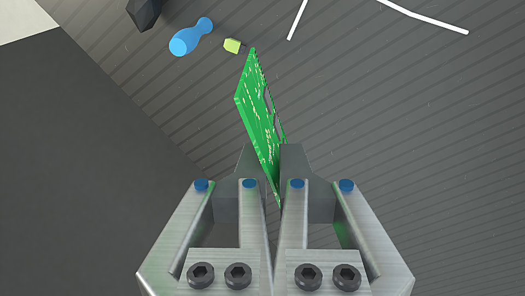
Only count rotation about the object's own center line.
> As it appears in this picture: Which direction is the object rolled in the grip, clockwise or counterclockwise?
Counterclockwise
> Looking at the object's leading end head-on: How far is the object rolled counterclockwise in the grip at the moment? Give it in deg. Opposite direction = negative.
-18
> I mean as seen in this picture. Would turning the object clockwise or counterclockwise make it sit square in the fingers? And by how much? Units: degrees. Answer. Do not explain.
Clockwise, 18°
